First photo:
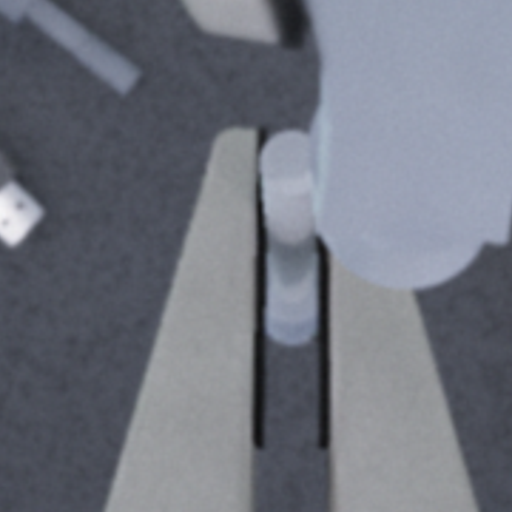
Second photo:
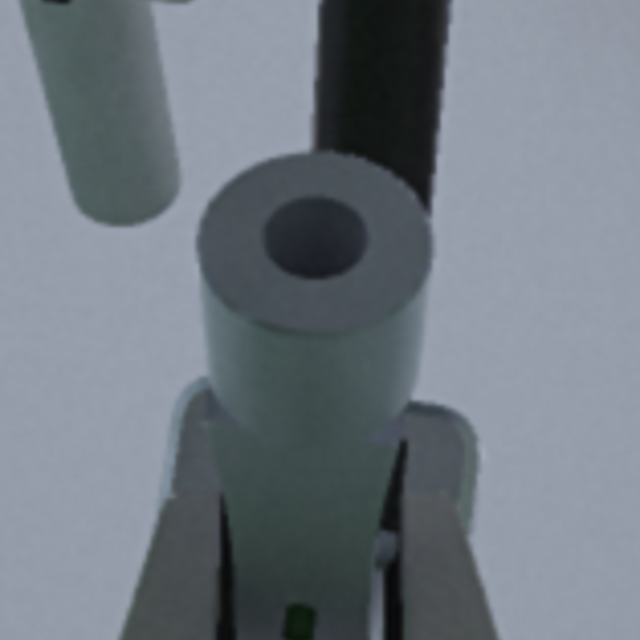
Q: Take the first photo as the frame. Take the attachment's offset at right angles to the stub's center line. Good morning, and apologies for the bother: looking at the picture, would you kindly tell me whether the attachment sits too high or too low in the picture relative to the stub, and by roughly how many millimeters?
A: Too low, by 5 mm

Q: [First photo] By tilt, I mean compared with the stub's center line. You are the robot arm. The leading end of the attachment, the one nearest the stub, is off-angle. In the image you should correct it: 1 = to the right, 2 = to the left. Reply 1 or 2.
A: 2

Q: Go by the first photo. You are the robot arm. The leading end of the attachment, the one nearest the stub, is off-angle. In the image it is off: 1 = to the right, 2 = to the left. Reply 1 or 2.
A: 1

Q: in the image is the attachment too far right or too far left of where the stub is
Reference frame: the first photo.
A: too far right

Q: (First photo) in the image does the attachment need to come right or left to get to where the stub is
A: left

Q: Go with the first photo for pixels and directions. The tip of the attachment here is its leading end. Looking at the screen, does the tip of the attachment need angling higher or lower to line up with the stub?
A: Higher

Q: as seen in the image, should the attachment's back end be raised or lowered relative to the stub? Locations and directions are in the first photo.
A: it should be lowered.
